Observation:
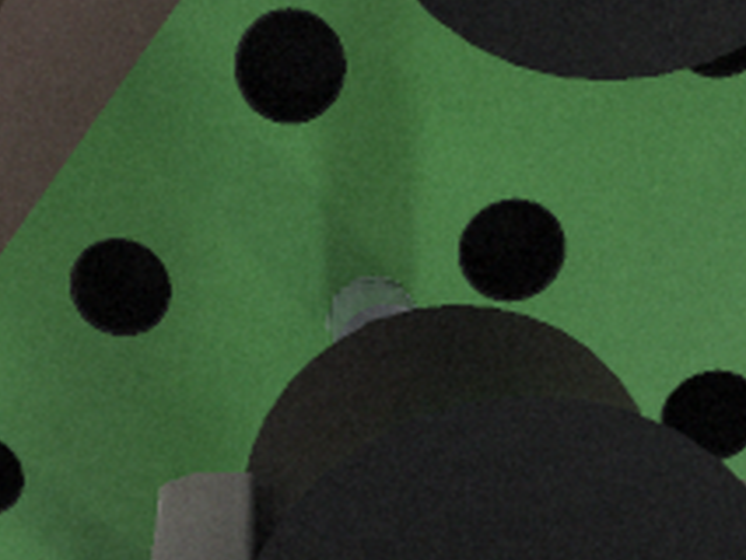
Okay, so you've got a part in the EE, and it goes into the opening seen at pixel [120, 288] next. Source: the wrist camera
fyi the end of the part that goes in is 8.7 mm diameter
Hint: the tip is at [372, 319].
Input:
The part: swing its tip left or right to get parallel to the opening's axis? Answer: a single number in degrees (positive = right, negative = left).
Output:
+1
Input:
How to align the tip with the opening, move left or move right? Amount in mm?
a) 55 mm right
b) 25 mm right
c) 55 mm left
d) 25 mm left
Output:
d
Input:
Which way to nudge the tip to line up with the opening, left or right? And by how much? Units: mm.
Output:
Left, 25 mm
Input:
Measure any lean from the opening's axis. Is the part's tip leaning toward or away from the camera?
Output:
It's leaning away from the camera.
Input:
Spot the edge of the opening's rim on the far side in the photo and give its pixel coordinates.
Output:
[110, 331]
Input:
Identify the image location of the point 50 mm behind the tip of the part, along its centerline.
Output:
[433, 469]
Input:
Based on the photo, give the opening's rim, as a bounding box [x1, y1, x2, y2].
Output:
[73, 242, 167, 332]
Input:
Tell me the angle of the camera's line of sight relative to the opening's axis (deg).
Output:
21°
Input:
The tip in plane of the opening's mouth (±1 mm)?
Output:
Yes
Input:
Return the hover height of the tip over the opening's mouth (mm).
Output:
1 mm
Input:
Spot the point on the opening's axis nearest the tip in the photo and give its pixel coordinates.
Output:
[118, 291]
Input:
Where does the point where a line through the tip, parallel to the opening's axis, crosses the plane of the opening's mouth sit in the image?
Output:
[372, 316]
